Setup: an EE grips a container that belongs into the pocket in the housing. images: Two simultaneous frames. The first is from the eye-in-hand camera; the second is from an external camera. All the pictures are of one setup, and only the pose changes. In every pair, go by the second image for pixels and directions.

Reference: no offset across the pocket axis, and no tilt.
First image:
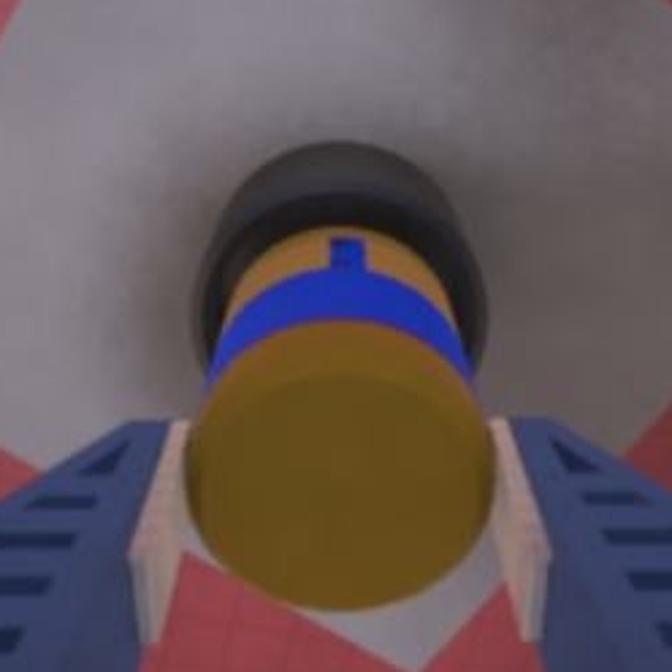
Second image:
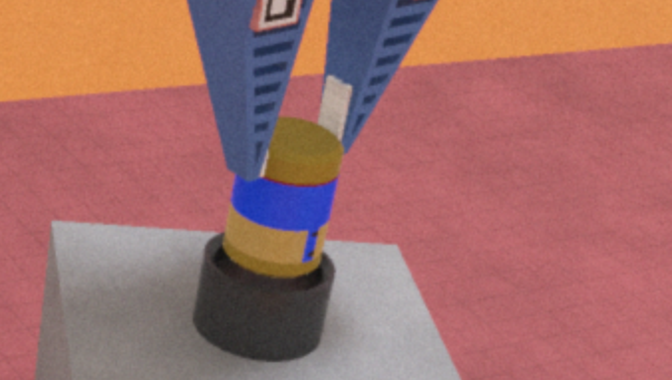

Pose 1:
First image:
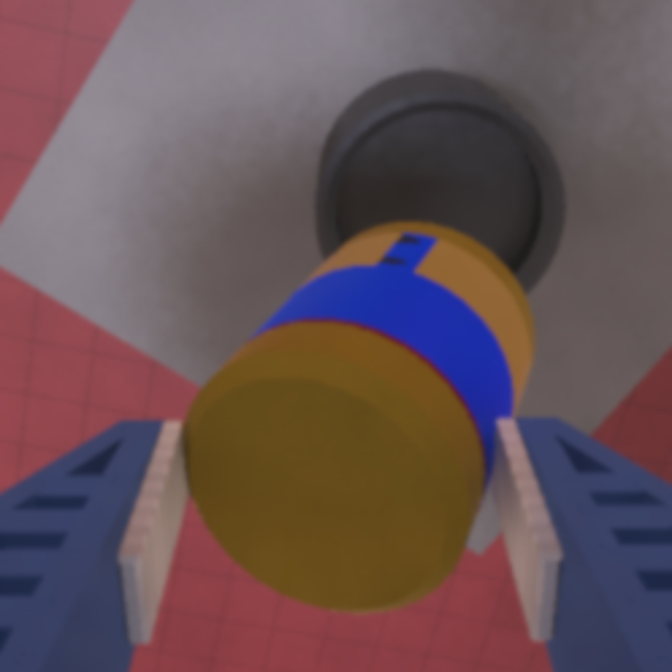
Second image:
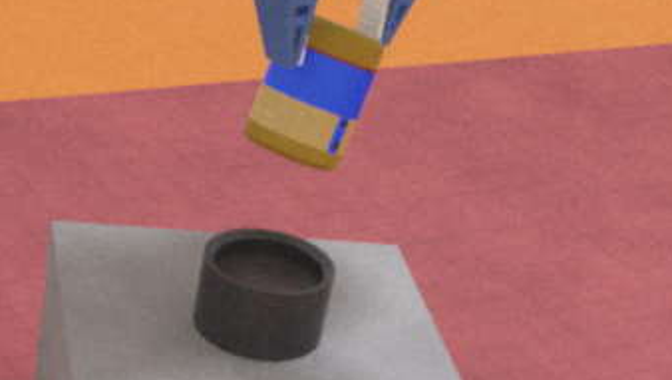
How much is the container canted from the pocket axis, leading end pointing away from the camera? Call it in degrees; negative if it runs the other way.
-18
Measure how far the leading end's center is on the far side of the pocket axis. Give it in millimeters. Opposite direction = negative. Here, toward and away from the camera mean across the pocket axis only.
8.2

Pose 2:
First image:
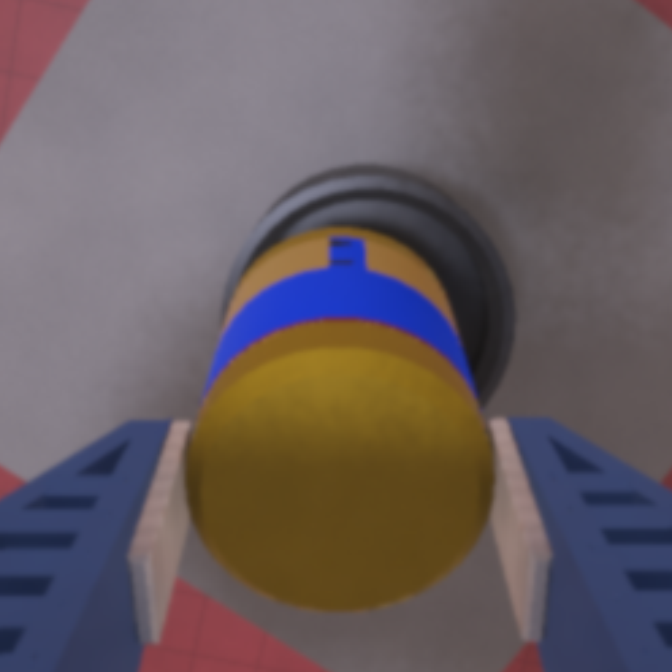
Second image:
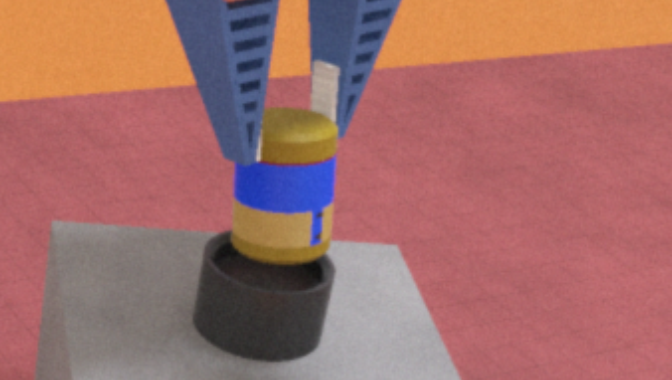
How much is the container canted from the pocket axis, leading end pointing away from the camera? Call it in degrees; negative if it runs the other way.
-6
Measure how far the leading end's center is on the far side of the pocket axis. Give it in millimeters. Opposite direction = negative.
3.4
